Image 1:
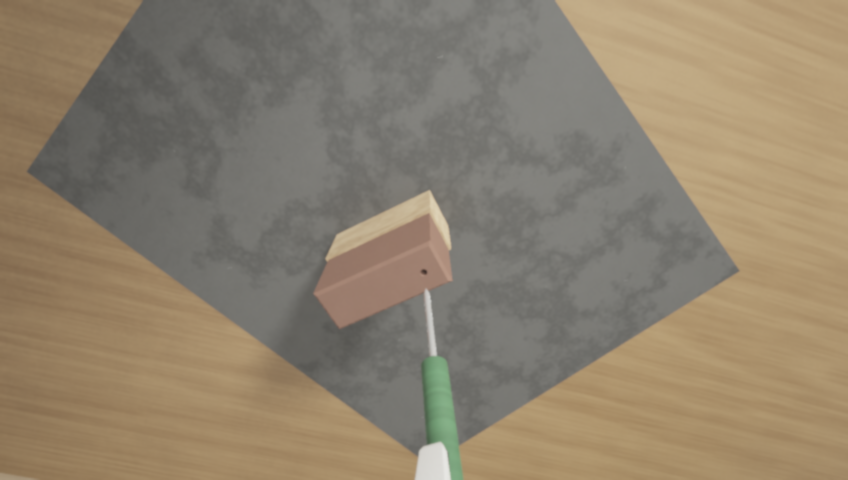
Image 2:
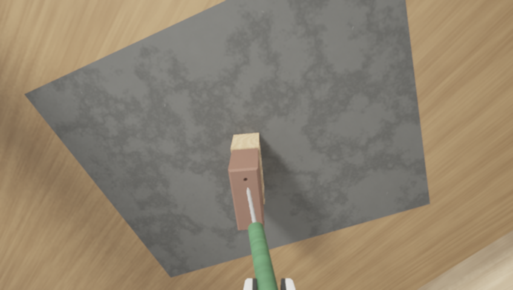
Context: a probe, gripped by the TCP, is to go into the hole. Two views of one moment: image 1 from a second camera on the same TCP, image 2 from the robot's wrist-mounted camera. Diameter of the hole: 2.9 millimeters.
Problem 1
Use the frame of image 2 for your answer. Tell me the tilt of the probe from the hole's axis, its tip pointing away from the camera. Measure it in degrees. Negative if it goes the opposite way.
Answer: 1

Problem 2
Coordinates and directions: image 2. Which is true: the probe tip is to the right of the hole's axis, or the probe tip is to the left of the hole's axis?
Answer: right
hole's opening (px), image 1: (423, 272)
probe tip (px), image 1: (425, 288)
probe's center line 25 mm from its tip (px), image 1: (430, 333)
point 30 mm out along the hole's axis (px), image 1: (424, 314)
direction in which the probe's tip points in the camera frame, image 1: [-0.06, -0.53, 0.84]
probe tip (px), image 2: (247, 187)
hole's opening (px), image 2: (245, 179)
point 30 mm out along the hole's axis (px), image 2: (243, 206)
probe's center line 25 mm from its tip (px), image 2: (252, 211)
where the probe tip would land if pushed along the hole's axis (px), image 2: (248, 179)
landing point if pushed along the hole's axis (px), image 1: (425, 276)

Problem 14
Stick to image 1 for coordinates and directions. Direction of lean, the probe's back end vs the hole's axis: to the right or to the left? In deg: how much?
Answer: 3° right

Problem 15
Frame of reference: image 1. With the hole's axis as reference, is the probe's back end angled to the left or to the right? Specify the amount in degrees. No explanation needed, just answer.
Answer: 3° right
